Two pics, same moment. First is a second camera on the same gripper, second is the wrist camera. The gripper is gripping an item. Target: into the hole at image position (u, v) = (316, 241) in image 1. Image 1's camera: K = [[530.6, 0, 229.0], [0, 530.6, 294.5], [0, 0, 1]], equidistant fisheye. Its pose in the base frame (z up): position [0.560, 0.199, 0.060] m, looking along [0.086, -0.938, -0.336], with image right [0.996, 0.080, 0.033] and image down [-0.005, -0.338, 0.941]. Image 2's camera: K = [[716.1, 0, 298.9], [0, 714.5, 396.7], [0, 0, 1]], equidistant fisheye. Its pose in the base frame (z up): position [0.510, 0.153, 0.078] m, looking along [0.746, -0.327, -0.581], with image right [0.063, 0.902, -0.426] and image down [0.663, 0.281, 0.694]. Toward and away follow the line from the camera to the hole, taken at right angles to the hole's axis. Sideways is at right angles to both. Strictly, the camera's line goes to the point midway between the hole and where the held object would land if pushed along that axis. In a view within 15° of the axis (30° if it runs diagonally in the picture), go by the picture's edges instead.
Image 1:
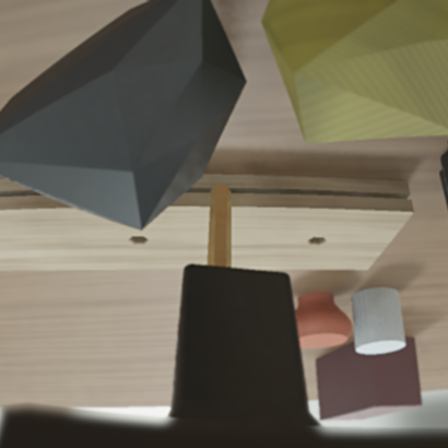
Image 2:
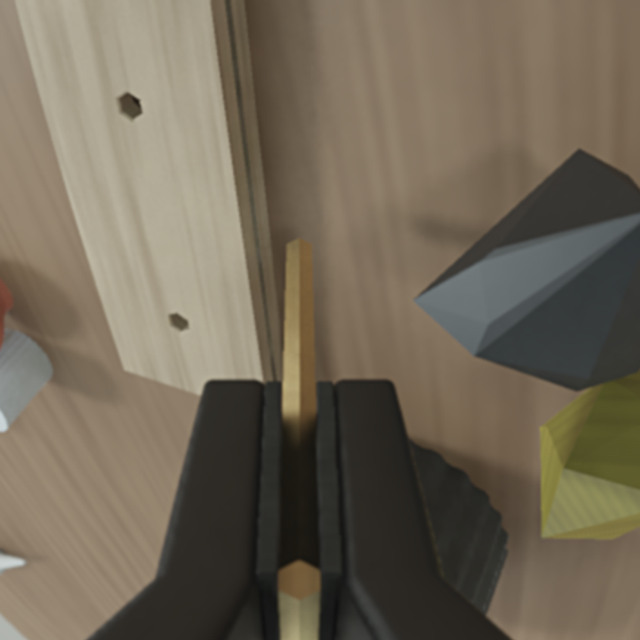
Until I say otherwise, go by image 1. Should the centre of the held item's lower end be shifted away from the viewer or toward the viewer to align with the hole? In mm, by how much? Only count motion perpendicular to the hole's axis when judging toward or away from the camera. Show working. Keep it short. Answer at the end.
Image 1: tip at (220, 191), hole at (316, 241)
Image 2: tip at (299, 249), hole at (178, 323)
Let g be the gap along the axis, d the offset away from image 1's camera, and s the offset to the right in image 1
s ≈ -18.5 mm
In image 1 it looks -10.8 mm out along the axis: 0.91 g + 0.42 d + 0.03 s = -10.8
In image 2 it looks 5.8 mm across the axis (right is positive): -0.66 d + 0.75 s = 5.8
Solving: g = 2.5 mm, d = -29.8 mm
Answer: 29.8 mm away

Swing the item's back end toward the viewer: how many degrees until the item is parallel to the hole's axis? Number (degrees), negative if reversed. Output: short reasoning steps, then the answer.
If it were straight, the item would be seen about 59° from end-on
It's seen about 33° from end-on
Its back end leans 59 - 33 = 26° toward the viewer, so its tip points away from the viewer
Answer: -26

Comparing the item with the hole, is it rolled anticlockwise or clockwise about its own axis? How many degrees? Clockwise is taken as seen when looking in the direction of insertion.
3 degrees clockwise
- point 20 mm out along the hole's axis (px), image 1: (325, 324)
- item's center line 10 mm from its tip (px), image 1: (220, 224)
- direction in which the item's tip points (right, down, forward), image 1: [0.00, -0.70, 0.71]
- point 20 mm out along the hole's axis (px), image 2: (112, 404)
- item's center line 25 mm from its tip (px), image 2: (299, 378)
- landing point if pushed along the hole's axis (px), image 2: (307, 238)
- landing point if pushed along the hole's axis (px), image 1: (220, 179)
